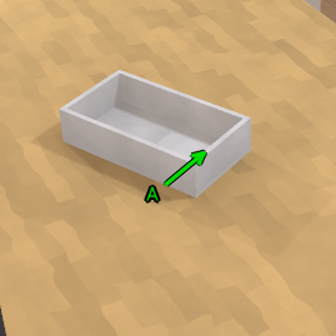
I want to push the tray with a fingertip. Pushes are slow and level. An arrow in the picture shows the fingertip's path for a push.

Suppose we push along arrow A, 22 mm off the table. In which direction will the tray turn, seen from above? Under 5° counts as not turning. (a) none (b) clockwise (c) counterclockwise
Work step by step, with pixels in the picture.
The push goes from (166, 183) to (203, 153).
In the picture, it goes mostly right.
The center of mass is at (155, 134). Projected to the push's height, it's at (154, 121).
The push's line passes below the center of mass.
Pushing right, below the center of mass, turns it counterclockwise.
Answer: c
